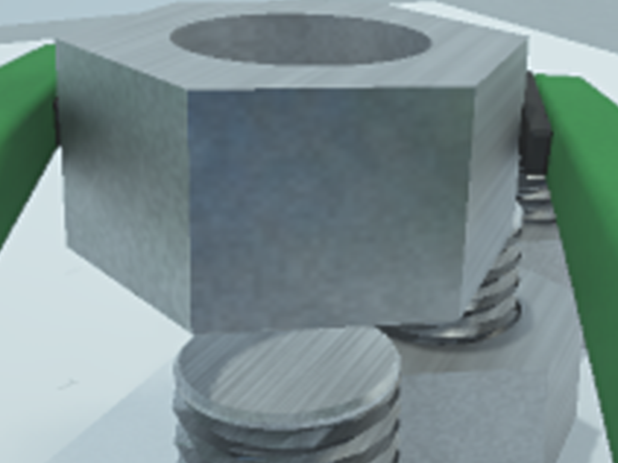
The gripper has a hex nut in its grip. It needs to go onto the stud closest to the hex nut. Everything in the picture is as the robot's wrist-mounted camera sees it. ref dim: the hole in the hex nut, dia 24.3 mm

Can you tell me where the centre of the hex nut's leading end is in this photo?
(298, 240)
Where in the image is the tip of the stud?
(287, 354)
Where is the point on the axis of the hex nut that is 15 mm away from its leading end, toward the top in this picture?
(300, 93)
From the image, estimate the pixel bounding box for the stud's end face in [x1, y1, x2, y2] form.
[179, 306, 393, 413]
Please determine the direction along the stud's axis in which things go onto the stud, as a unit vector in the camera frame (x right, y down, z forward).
[0.00, 0.95, 0.32]
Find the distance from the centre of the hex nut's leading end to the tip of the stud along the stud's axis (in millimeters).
12.3
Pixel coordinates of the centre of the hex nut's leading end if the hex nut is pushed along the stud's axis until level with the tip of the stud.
(300, 351)
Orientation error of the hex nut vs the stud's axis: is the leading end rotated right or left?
left
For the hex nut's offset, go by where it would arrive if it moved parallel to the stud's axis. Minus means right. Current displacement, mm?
-1.3 mm
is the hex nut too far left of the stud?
no
